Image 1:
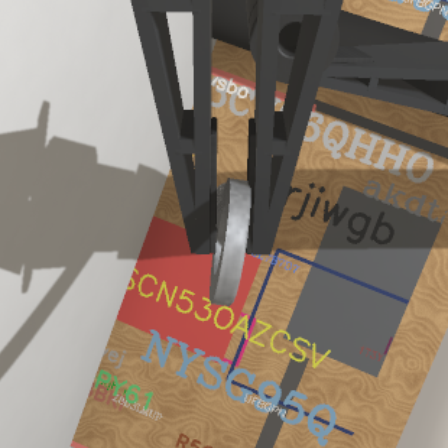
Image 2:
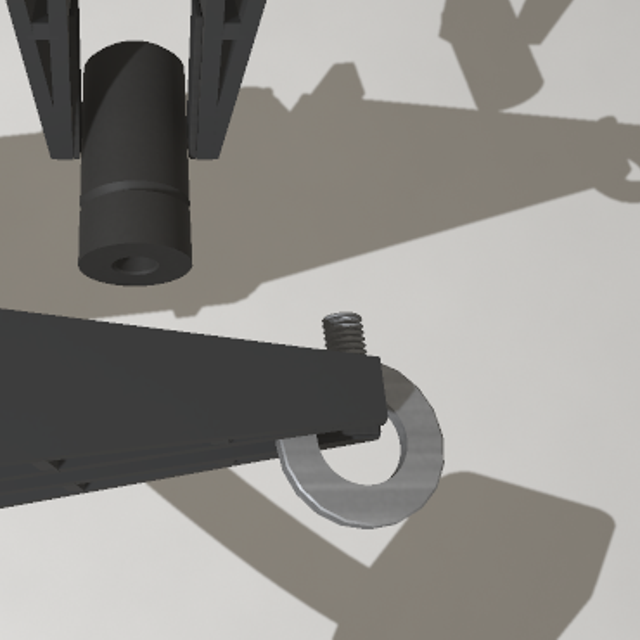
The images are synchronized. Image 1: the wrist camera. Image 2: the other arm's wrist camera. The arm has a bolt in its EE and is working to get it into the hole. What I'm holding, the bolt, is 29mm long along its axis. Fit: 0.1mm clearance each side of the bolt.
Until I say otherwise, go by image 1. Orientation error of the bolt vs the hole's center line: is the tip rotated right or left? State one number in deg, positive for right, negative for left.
0
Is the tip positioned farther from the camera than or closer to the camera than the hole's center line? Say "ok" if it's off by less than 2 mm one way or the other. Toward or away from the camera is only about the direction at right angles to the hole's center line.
Farther
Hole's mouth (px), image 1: (294,40)
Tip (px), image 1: (228,194)
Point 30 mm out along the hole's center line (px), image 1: (310,97)
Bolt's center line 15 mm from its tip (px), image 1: (229,234)
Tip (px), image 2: (341,318)
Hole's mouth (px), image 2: (135,265)
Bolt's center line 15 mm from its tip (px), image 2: (356,420)
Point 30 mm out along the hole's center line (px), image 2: (136,483)
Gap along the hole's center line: 6 mm
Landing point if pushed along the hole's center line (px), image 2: (336,283)
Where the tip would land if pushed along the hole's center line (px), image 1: (228,182)
